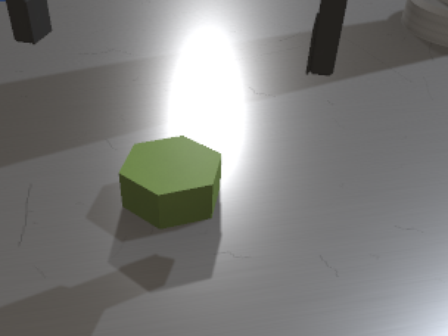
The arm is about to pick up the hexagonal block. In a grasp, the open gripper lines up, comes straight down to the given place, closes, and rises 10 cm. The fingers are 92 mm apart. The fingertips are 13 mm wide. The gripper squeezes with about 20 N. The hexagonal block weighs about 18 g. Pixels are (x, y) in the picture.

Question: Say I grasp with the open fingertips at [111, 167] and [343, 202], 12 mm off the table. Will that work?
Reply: Yes.
